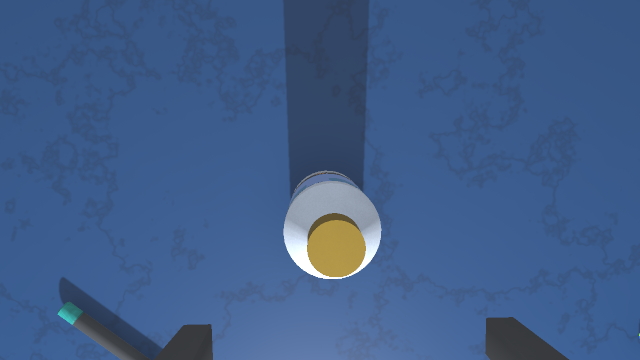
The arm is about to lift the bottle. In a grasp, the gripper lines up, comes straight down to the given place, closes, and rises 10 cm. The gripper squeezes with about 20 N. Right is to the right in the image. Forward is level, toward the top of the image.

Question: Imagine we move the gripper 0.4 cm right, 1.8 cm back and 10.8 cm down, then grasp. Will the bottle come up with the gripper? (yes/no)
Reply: no

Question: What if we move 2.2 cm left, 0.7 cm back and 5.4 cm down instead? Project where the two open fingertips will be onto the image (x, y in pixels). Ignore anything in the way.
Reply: (187, 294) and (375, 290)

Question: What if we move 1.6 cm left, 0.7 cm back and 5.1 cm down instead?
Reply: (202, 297) and (393, 293)
